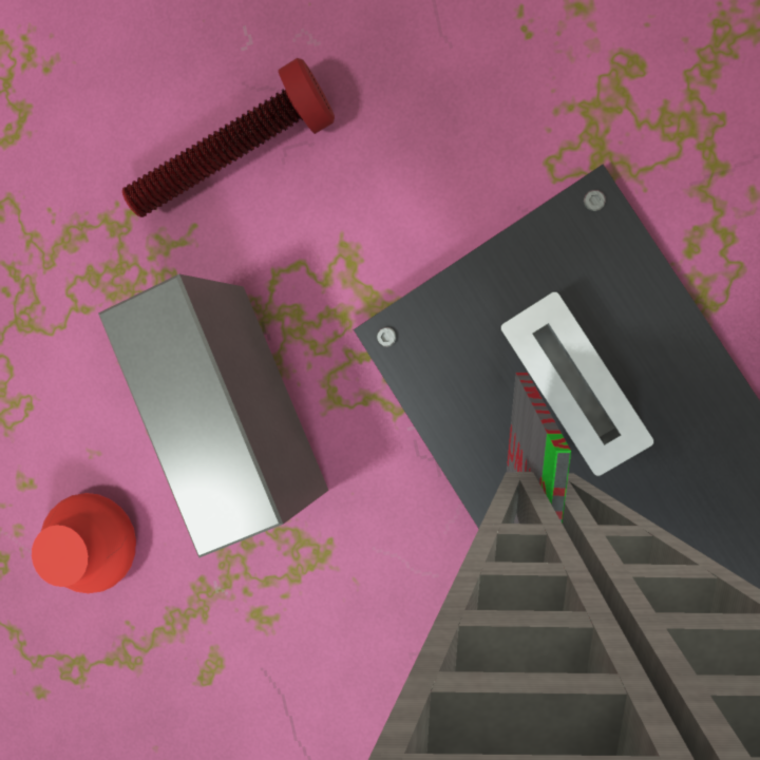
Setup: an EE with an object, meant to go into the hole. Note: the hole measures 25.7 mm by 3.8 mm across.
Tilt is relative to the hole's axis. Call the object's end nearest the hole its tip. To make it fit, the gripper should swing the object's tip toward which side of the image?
Right
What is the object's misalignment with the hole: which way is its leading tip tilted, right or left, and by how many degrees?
Left, 11.0 degrees
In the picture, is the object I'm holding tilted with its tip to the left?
Yes
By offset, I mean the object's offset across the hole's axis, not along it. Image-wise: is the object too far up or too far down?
Too far down
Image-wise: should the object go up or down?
Up
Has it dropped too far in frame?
Yes
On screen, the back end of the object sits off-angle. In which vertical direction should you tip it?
Up
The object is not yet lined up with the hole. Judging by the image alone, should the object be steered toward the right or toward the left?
Toward the right
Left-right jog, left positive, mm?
-11.3 mm
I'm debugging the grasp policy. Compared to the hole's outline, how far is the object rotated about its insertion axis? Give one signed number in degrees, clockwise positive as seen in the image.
35.8°
